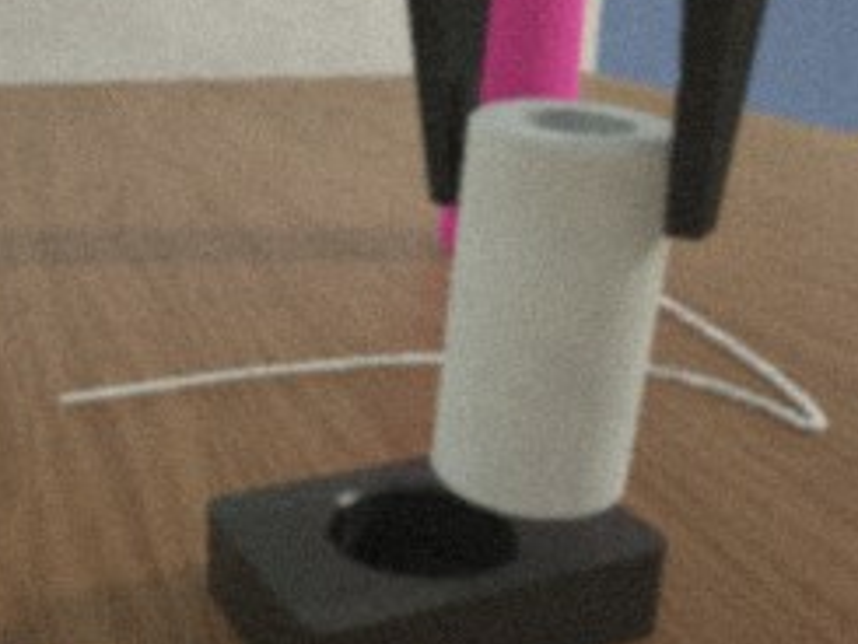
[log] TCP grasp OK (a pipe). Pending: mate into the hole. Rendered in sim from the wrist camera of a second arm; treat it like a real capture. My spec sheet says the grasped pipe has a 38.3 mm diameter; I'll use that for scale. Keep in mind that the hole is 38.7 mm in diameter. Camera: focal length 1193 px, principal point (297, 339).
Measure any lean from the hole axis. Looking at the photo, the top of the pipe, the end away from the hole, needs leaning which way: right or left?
left
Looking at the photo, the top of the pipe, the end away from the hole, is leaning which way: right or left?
right
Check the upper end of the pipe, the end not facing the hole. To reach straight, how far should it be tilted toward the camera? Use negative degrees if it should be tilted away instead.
-3°
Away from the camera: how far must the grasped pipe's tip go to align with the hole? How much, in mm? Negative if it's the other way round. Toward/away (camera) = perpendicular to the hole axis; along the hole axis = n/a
-4.3
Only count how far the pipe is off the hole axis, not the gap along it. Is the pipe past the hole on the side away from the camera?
Yes
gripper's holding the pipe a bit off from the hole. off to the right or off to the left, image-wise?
to the right
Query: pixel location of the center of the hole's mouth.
(422, 525)
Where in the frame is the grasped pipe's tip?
(527, 467)
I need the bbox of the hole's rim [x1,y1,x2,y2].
[328, 483, 518, 574]
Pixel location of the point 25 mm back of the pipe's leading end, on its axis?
(543, 354)
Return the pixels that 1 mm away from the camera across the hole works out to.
2.3
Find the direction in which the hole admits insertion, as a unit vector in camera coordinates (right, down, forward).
[-0.01, 0.94, 0.33]
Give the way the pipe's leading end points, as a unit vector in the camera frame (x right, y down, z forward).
[-0.05, 0.92, 0.39]
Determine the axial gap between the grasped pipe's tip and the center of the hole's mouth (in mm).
12.8
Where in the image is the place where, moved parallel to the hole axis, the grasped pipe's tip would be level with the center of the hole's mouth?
(522, 524)
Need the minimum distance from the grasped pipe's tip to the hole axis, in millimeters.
20.7
